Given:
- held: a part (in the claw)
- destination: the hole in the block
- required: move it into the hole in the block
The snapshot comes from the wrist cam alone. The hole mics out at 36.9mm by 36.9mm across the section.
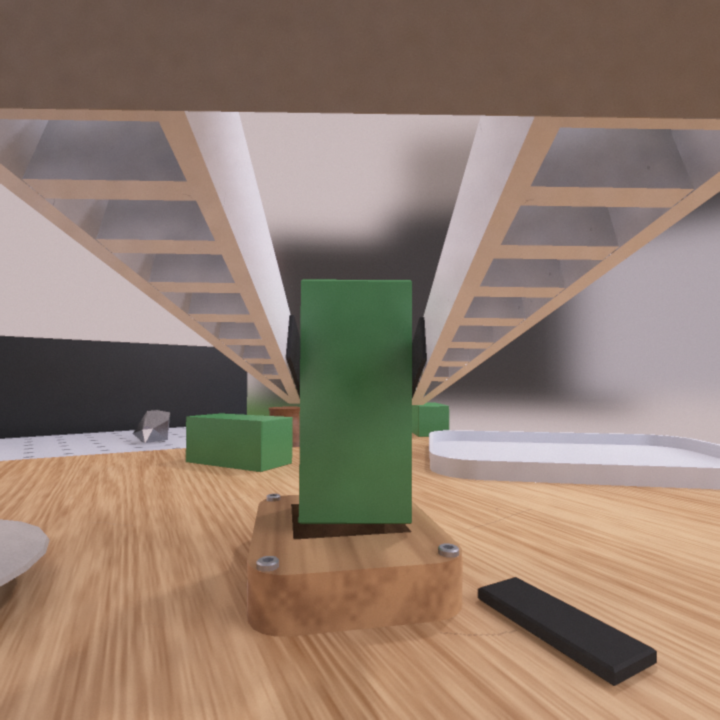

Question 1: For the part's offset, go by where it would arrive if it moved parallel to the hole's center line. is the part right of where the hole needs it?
yes

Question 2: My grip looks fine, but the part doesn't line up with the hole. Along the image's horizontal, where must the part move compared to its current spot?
To the left of it.
